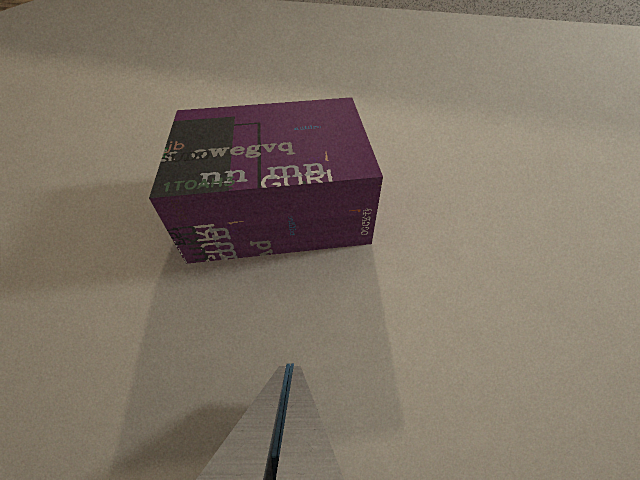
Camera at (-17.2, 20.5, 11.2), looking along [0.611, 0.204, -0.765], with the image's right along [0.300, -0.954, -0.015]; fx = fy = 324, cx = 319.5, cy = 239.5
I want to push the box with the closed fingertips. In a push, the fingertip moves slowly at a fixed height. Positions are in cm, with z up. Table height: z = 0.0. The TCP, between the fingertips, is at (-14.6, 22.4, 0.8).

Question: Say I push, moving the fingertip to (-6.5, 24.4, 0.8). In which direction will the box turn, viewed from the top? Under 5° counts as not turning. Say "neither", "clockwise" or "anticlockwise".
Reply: anticlockwise

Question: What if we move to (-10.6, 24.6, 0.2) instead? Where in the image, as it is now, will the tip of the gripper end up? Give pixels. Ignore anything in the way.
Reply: (277, 274)

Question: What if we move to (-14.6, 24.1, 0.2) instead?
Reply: (244, 375)

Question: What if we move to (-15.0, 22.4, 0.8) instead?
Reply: (287, 397)
